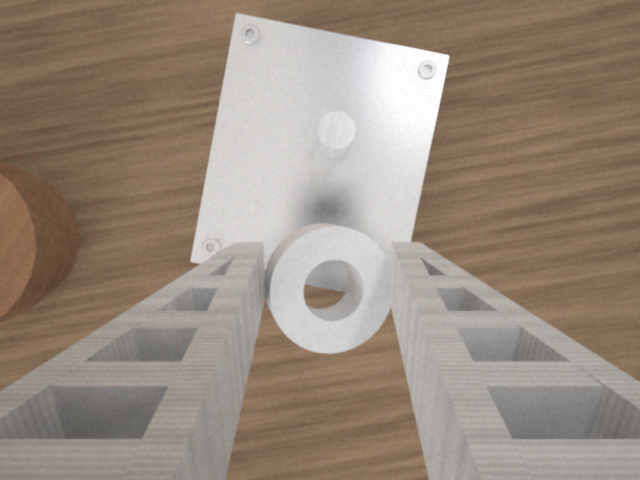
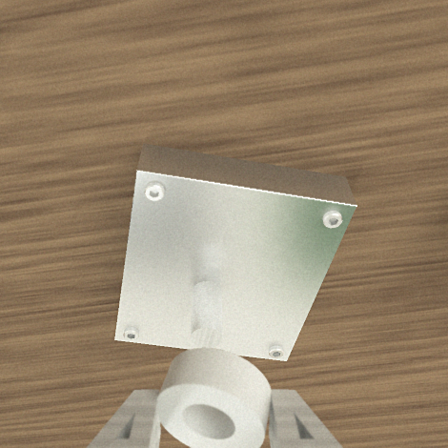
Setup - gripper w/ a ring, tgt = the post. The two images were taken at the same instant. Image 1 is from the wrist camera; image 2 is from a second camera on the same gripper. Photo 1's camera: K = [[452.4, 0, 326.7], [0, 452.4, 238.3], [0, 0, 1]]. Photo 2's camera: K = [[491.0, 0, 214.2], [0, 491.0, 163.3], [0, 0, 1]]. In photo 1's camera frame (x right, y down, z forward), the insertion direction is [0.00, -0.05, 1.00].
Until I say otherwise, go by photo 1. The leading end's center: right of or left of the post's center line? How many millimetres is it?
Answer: left, 3.4 mm
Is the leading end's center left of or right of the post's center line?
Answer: left
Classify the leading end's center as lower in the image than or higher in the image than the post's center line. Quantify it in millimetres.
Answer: lower, 32.6 mm
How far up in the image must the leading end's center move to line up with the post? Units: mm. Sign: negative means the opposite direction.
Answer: 32.6
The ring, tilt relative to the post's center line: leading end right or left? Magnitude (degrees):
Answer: left, 15°
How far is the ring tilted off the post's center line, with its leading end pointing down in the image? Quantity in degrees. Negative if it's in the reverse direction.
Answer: -3
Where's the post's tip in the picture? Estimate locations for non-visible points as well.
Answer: (336,130)
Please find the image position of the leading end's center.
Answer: (321,281)
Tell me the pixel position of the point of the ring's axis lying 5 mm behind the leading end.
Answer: (329,286)
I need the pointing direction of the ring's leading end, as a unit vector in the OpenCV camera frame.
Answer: [-0.25, -0.10, 0.96]
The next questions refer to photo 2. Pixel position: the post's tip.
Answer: (206,338)
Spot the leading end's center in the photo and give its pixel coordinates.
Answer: (219,383)
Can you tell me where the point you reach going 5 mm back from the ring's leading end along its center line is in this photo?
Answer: (212,407)
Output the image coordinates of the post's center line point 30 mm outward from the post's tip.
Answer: (204,445)
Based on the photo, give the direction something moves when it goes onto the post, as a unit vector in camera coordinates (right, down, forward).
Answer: [0.00, -0.55, 0.84]
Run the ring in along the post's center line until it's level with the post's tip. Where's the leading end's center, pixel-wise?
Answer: (218,255)
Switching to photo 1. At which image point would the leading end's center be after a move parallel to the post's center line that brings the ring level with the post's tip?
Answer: (323,261)
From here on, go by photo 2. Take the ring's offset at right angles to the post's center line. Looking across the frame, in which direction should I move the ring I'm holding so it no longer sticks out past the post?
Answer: To the left.
